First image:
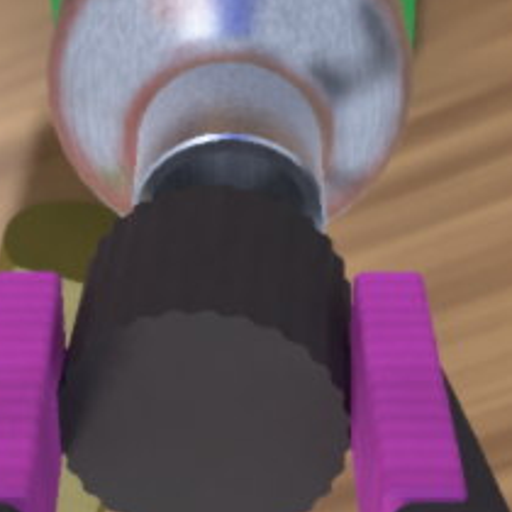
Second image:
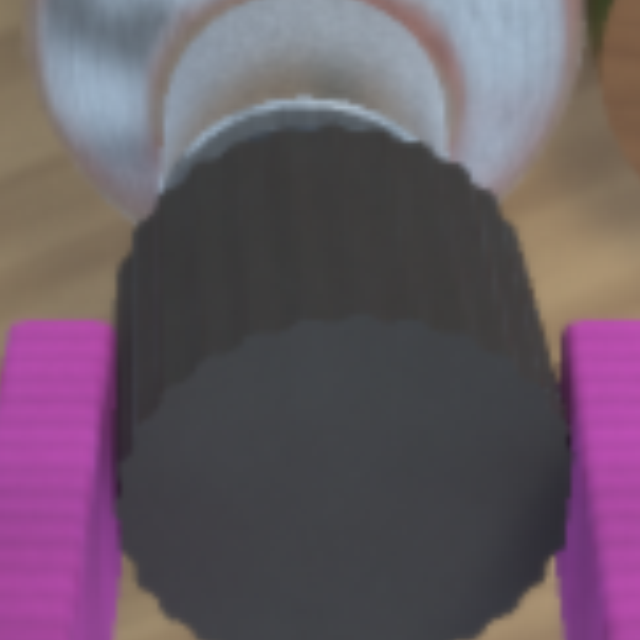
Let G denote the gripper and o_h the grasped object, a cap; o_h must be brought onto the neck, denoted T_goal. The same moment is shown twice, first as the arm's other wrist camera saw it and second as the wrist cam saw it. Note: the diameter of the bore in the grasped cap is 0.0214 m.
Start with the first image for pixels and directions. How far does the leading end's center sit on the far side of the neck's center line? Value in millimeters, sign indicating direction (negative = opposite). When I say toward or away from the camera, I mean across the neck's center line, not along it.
1.8
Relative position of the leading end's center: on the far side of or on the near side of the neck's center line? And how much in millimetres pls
far side, 1.8 mm
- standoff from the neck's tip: 11.7 mm
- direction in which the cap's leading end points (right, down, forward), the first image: [0.08, -0.59, 0.80]
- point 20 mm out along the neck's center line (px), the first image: [227, 334]
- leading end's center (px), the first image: [218, 299]
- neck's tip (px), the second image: [306, 232]
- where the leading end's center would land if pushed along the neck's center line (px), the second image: [320, 210]
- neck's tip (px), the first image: [228, 221]
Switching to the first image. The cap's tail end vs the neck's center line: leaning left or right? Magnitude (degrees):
left, 3 degrees
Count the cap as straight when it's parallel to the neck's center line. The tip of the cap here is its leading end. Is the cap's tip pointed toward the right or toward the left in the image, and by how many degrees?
Toward the right, 3°
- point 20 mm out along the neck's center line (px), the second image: [307, 403]
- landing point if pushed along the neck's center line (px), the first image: [219, 236]
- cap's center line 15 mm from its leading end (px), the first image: [206, 392]
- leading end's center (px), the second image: [322, 304]
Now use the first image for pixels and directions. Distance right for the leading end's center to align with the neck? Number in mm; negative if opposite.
1.0
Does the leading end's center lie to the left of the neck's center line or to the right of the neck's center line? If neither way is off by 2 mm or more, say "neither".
neither
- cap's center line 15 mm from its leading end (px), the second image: [340, 445]
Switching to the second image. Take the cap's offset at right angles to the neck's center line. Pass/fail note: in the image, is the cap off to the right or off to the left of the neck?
Off to the right
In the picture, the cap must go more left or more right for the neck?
More left
